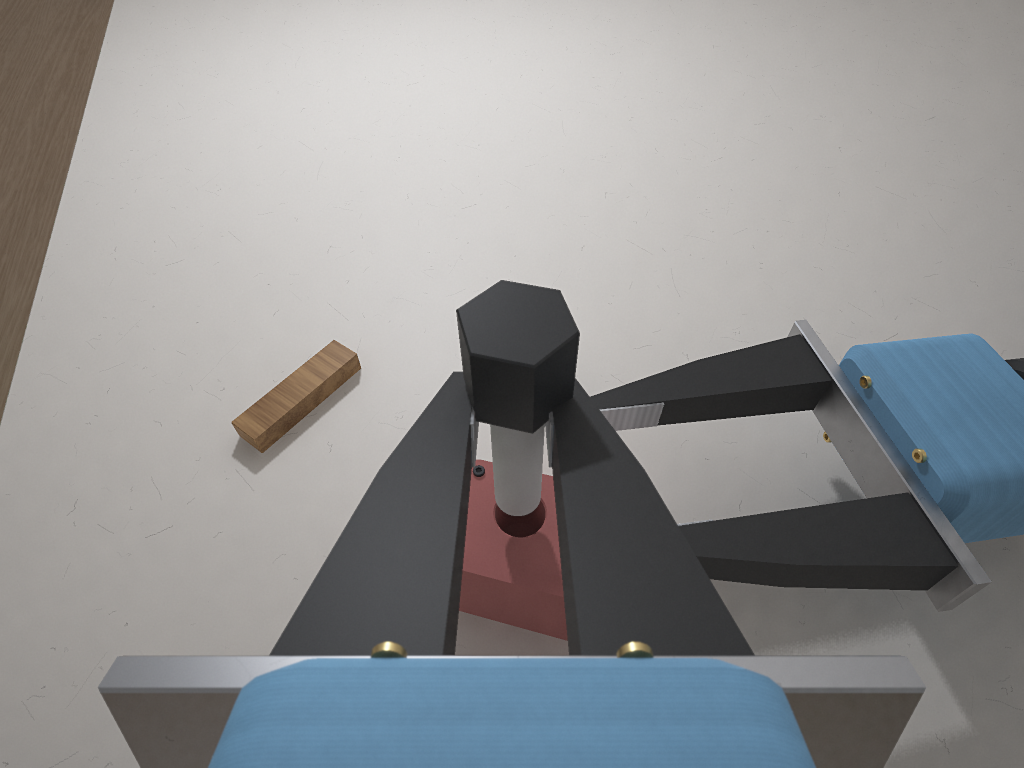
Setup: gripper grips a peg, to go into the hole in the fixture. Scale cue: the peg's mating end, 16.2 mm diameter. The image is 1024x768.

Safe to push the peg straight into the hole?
Yes. It's lined up and straight, so guide it straight in.

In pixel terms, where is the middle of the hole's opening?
[520, 512]

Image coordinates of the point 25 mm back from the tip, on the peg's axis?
[517, 460]

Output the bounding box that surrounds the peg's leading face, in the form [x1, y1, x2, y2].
[500, 482, 535, 513]

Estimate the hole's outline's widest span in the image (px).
51 px

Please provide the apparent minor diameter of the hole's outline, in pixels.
46 px

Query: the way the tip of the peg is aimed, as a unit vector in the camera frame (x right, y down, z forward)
[0.01, 0.63, 0.78]

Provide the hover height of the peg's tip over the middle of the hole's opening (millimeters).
9.9 mm

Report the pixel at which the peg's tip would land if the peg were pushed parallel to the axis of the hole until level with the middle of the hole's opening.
[517, 510]

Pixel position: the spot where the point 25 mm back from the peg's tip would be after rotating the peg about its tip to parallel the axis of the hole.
[517, 460]

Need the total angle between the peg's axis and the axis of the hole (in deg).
0°
